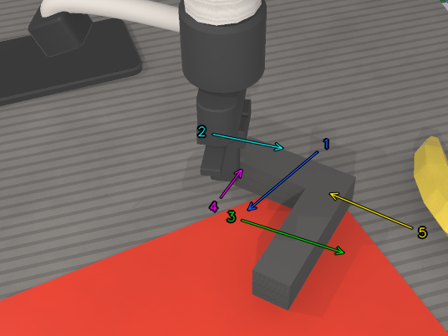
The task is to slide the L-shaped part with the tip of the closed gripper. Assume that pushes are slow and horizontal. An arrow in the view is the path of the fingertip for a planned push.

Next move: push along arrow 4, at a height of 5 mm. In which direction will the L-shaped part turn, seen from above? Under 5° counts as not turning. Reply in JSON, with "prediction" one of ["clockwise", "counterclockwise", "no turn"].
{"prediction": "clockwise"}
